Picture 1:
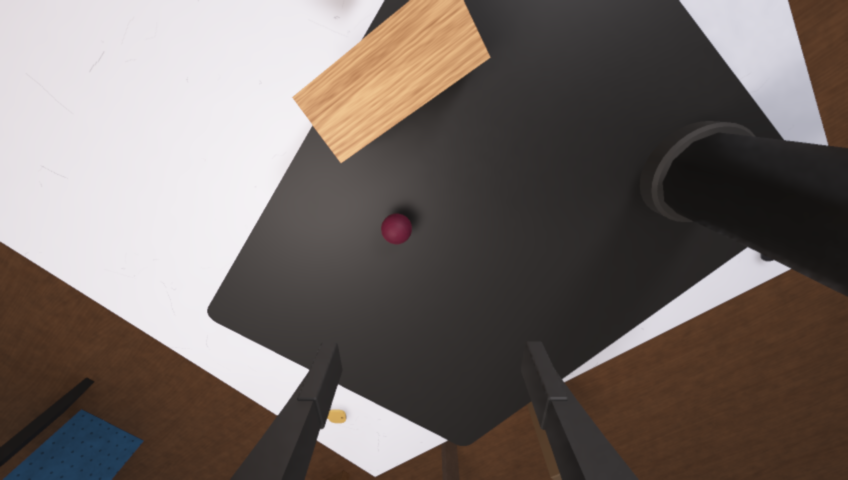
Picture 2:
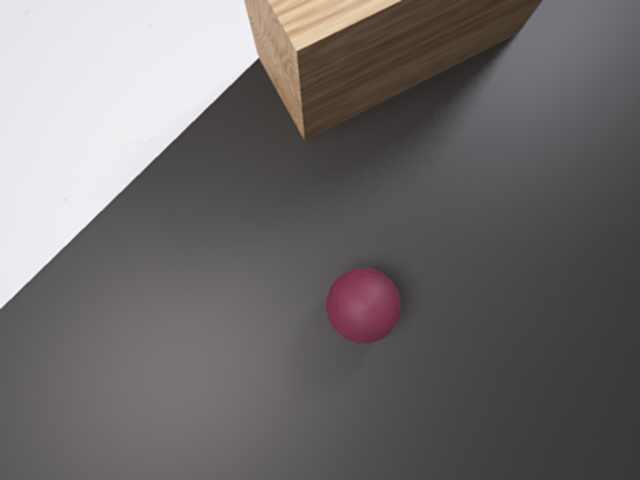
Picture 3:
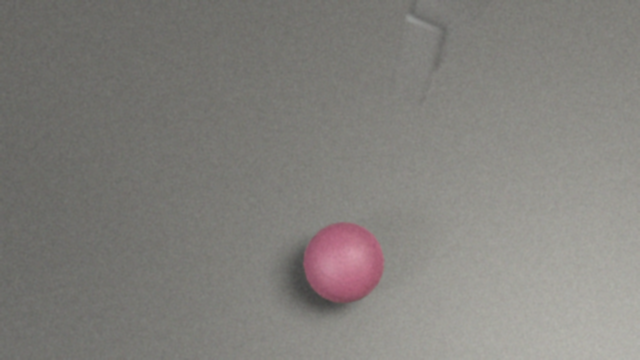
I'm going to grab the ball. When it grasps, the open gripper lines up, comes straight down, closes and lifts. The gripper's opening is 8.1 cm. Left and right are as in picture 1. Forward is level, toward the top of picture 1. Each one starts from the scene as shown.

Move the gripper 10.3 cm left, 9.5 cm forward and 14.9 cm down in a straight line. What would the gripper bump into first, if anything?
The wooden block

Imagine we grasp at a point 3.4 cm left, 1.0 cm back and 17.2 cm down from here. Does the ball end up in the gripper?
Yes.

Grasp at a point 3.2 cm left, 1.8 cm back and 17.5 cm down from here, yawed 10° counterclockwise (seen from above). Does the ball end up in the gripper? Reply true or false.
true

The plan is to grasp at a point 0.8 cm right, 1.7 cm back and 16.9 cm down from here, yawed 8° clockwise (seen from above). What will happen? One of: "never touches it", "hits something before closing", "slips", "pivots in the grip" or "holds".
hits something before closing

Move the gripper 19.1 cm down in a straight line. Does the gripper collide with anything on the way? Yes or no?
Yes

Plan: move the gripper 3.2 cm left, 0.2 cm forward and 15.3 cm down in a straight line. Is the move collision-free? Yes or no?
Yes

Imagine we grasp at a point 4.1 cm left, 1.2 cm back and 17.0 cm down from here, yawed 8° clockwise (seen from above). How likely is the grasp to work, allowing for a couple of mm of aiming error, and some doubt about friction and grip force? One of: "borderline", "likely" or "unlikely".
borderline

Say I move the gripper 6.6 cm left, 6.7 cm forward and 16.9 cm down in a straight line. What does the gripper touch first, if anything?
Nothing

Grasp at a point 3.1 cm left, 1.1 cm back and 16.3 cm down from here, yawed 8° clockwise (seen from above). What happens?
It slips out of the fingers as they lift.

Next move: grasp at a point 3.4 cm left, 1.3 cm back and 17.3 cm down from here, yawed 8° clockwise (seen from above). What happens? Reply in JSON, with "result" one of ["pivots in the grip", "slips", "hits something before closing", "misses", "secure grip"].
{"result": "secure grip"}

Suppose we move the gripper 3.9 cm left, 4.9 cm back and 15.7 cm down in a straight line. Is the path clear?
Yes.
